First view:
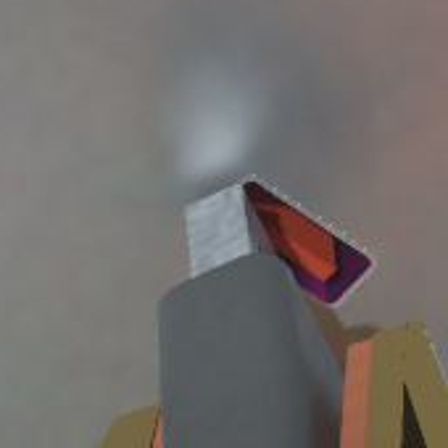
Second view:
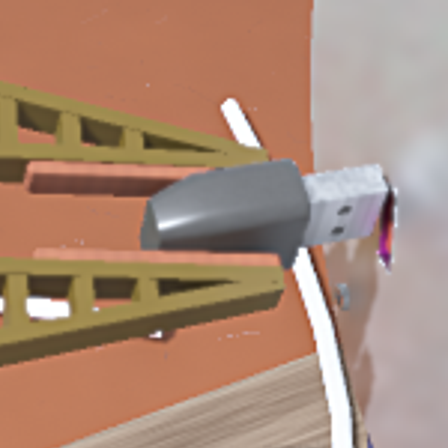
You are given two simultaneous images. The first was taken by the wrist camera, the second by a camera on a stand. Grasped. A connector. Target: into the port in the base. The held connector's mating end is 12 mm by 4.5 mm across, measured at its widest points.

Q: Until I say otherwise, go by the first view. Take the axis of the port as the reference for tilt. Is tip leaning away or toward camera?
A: away

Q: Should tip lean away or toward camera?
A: toward

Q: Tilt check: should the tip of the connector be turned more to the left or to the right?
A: right

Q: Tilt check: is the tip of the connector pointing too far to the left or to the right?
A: left

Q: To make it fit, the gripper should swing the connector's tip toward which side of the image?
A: Right

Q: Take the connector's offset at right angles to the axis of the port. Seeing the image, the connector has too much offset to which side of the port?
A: The left

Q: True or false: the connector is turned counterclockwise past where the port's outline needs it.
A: False
